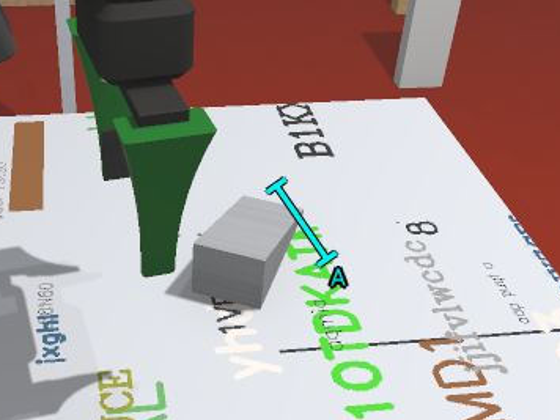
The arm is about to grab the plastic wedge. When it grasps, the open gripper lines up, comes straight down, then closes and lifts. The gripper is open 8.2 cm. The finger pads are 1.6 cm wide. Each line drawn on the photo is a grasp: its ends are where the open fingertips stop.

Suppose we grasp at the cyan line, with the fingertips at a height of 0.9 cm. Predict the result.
It slips out of the fingers as they lift.
